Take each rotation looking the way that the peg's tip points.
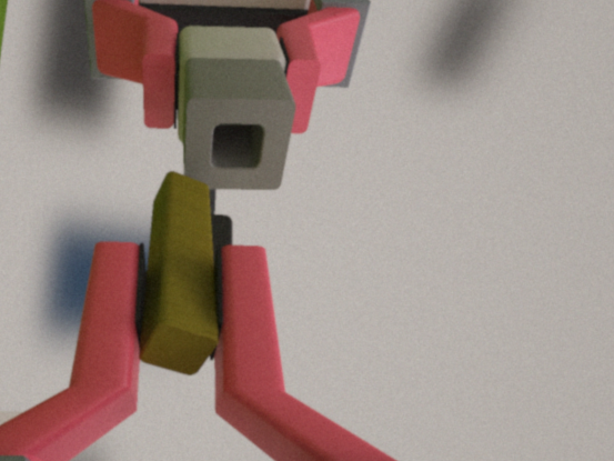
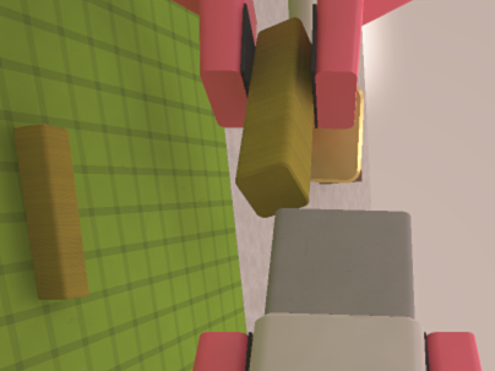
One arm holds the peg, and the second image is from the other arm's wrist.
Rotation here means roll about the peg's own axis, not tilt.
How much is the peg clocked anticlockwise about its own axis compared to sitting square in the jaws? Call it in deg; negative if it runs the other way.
-22.0
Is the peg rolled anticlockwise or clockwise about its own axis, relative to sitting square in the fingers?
clockwise
